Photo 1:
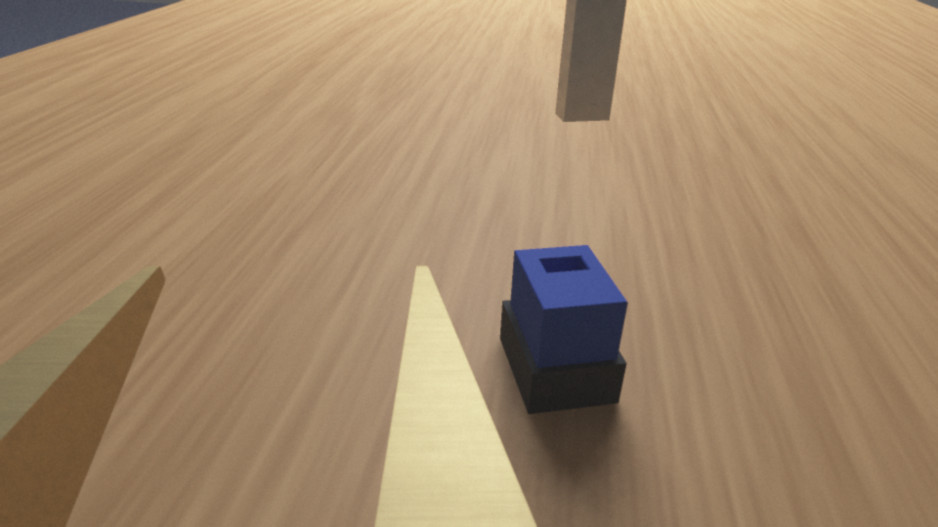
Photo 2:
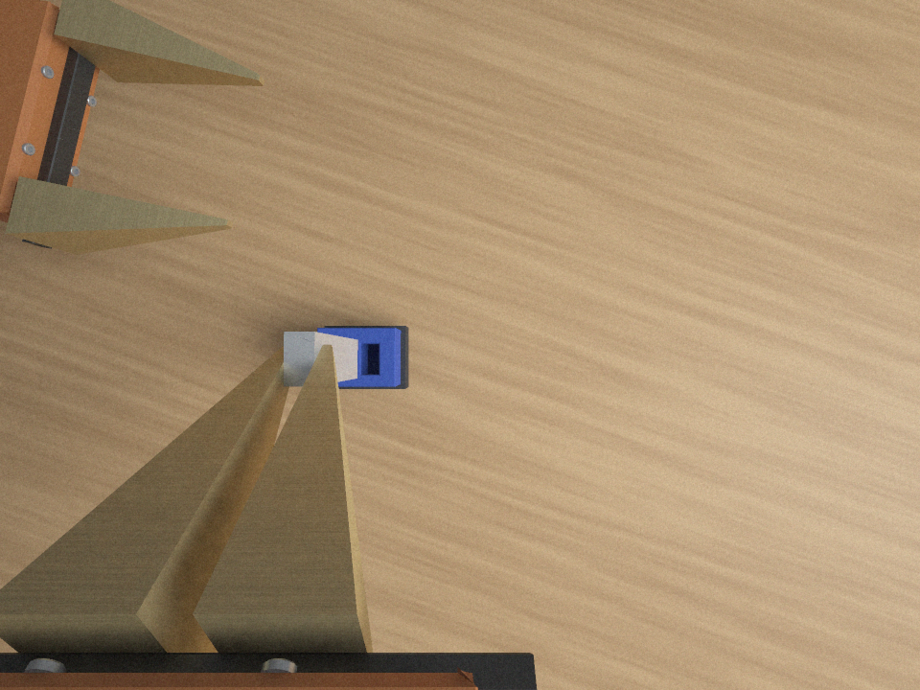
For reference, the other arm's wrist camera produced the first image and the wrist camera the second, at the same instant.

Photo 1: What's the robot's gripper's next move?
It's lined up and straight, so guide it straight in.
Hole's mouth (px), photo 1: (564, 264)
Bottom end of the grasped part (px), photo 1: (582, 116)
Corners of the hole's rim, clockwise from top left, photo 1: (540, 259), (580, 256), (589, 268), (547, 272)
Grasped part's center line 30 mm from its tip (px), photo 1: (594, 14)
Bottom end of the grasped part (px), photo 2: (346, 359)
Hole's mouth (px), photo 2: (369, 359)
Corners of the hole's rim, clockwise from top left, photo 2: (360, 343), (378, 343), (378, 374), (360, 374)
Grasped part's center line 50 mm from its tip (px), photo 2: (310, 359)
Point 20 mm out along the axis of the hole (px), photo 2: (362, 359)
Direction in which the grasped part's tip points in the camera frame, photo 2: [0.00, 0.03, 1.00]
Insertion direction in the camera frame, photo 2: [0.00, 0.03, 1.00]
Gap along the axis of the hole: 53.3 mm
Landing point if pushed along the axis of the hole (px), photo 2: (370, 358)
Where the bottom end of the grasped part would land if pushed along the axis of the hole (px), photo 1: (563, 263)
